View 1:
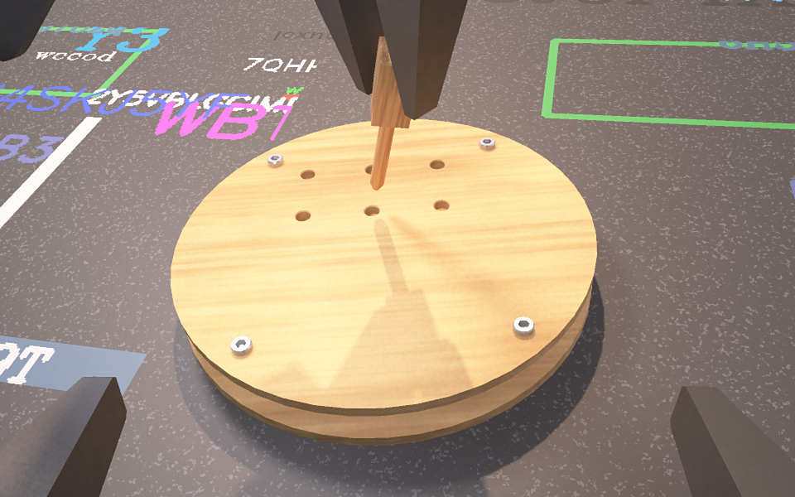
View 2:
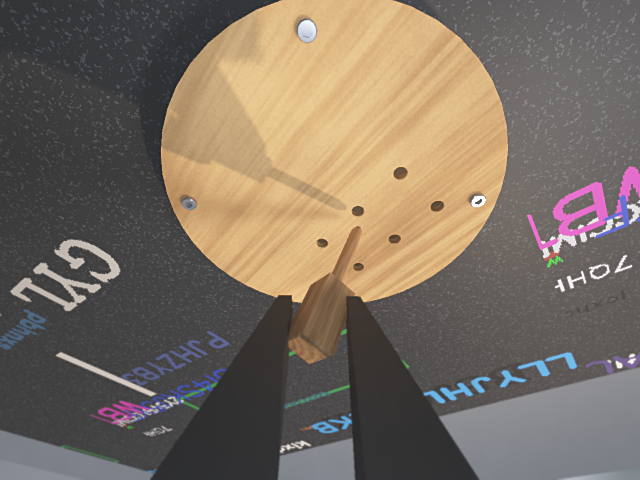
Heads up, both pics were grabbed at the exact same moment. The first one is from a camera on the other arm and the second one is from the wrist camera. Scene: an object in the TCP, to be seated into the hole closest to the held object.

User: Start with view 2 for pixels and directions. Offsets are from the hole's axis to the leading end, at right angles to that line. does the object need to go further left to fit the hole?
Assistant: no

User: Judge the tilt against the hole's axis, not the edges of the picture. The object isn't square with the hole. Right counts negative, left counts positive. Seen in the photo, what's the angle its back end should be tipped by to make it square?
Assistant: -19°

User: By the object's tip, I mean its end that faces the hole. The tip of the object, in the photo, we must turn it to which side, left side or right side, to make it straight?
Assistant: left

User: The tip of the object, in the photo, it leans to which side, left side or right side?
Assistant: right

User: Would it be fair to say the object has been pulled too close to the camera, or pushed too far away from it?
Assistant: pushed

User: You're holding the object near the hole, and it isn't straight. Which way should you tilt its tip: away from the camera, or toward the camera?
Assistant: toward
